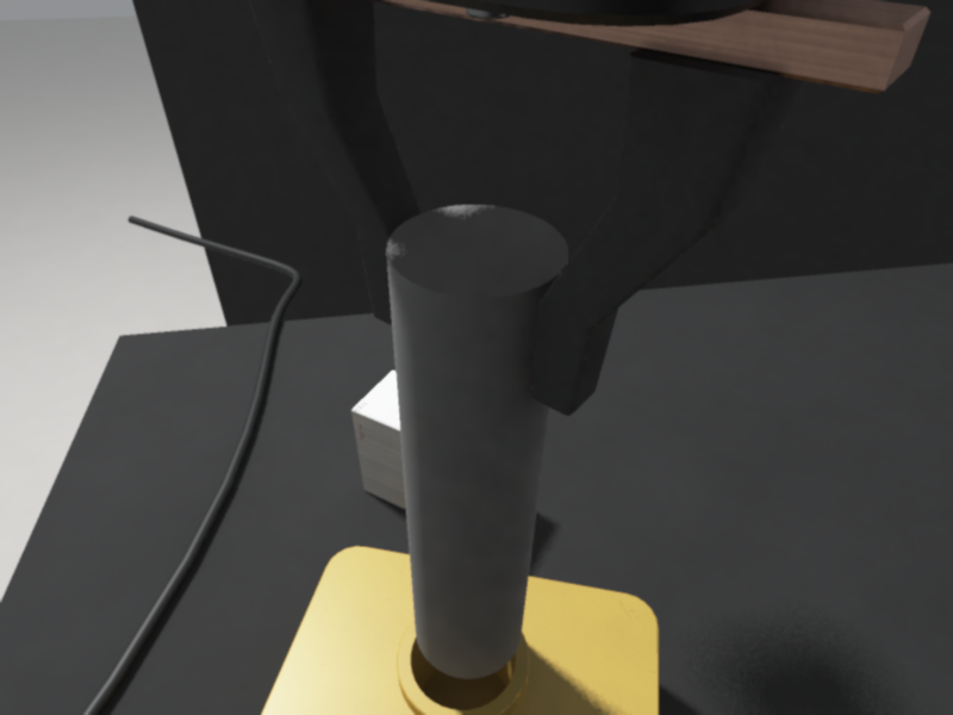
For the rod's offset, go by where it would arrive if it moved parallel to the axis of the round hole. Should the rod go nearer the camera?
Yes
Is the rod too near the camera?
No
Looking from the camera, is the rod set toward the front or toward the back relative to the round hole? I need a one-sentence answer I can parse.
It is set toward the back.
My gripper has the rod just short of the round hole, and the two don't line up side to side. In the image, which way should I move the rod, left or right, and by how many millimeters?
Left, 1.8 mm
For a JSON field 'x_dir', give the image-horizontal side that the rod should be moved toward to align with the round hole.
left
